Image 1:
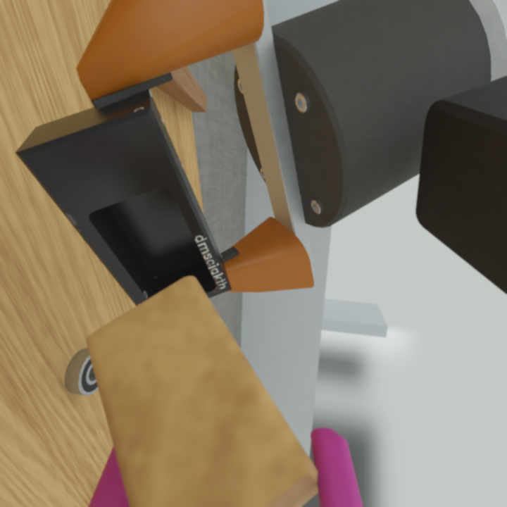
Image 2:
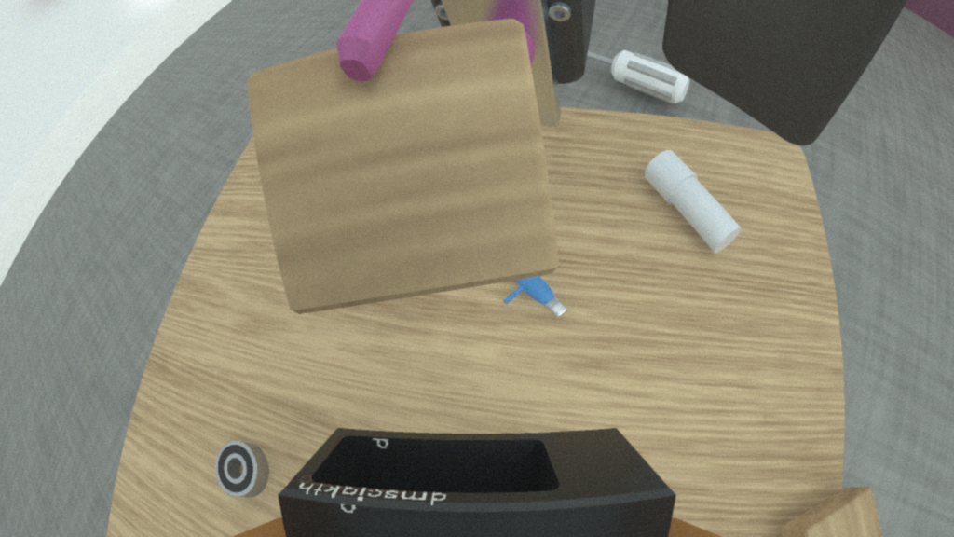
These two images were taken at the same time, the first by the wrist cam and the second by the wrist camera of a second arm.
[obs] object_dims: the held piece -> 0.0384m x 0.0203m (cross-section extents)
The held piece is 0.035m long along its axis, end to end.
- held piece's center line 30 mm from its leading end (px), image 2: (391, 84)
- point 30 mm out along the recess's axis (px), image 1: (168, 341)
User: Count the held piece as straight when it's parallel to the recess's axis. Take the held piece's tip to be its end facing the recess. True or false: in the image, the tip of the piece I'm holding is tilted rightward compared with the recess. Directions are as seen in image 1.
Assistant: False
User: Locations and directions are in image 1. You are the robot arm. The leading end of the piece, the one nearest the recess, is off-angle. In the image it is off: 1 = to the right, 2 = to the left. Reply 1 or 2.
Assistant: 2
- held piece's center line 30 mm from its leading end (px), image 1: (252, 492)
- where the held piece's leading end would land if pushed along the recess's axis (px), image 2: (428, 467)
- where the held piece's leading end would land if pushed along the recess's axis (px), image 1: (170, 257)
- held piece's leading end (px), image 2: (424, 278)
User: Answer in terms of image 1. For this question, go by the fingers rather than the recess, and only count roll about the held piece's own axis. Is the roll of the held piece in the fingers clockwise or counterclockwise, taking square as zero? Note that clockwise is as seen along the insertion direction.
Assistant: counterclockwise
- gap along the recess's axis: 31.6 mm
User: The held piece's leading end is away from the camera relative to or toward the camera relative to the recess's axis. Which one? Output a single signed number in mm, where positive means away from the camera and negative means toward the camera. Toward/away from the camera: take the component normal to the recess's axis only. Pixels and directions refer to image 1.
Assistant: 0.4
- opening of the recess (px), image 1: (161, 256)
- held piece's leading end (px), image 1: (181, 346)
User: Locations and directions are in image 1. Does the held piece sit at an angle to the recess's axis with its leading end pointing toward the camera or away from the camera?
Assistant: toward
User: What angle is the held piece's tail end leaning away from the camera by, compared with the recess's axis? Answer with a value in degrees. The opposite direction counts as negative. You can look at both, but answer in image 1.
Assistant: 3.9
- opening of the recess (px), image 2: (436, 462)
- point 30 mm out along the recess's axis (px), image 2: (433, 288)
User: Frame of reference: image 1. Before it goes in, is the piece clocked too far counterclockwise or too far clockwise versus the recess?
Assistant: counterclockwise
